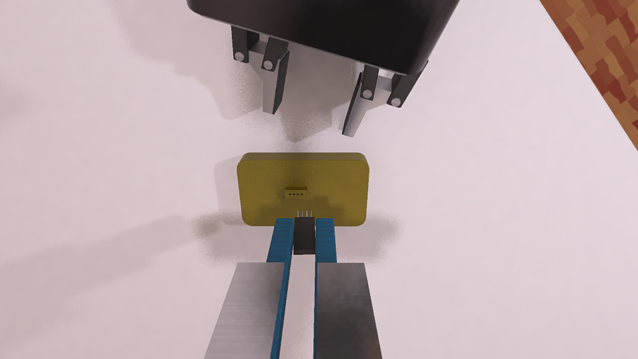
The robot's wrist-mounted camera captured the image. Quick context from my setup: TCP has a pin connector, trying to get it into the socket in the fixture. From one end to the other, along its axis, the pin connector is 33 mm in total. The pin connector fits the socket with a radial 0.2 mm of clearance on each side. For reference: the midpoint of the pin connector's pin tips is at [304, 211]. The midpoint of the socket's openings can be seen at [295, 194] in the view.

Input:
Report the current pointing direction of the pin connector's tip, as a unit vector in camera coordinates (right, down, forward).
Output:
[-0.03, -0.54, 0.84]
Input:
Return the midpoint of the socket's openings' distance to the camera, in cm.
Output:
21.2 cm
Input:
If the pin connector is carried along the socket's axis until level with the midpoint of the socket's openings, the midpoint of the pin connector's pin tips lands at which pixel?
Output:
[306, 193]
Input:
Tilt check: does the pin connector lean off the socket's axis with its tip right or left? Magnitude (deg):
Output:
3.2° left
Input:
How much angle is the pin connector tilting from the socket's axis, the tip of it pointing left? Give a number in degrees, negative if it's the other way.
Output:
3.2
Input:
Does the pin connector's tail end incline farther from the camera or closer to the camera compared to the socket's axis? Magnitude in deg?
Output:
7.5° farther
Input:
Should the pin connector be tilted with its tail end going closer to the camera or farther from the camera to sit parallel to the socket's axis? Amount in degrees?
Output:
7.5° closer
